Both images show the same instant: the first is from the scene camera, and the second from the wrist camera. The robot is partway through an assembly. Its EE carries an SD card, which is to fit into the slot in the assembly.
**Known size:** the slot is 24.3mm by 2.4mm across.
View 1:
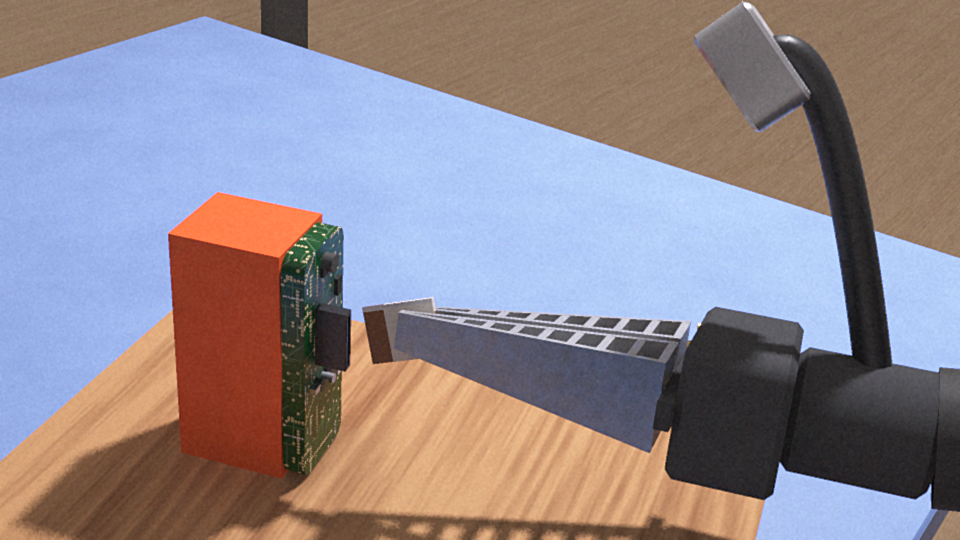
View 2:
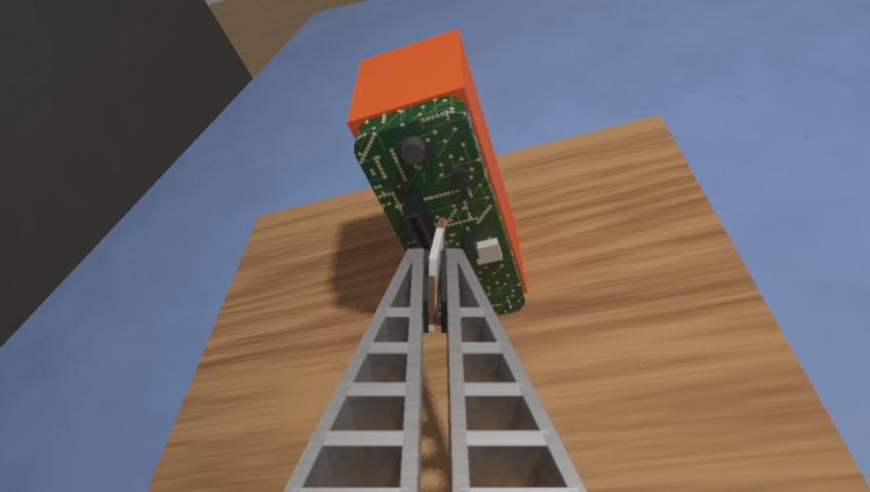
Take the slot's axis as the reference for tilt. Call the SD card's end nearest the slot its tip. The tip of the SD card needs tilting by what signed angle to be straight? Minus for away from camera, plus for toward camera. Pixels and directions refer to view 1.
+12°
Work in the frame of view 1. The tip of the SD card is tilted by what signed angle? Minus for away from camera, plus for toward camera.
-12°
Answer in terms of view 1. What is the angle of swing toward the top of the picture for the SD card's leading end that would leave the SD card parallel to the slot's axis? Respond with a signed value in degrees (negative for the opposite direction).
18
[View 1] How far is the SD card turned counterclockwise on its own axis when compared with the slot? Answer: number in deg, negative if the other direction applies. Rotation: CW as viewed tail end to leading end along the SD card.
-18
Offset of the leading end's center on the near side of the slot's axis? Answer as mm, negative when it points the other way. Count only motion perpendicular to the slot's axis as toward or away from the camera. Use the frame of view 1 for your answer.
-5
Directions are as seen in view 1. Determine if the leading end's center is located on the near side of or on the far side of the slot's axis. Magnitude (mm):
Far side, 5 mm
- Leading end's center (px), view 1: (368, 335)
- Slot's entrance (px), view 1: (348, 341)
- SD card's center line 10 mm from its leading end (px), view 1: (389, 332)
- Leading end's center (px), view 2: (442, 249)
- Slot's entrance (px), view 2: (423, 243)
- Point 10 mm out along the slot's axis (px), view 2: (423, 263)
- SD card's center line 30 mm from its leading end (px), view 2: (432, 292)
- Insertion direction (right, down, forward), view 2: [-0.01, -0.70, 0.71]
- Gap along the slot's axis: 6 mm
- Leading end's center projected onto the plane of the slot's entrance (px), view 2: (441, 238)
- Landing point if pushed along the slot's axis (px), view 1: (355, 332)
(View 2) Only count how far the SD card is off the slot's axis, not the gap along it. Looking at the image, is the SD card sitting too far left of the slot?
No
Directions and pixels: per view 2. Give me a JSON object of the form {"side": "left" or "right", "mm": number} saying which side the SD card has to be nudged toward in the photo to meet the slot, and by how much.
{"side": "left", "mm": 6}
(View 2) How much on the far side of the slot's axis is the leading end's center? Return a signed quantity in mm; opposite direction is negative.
-2
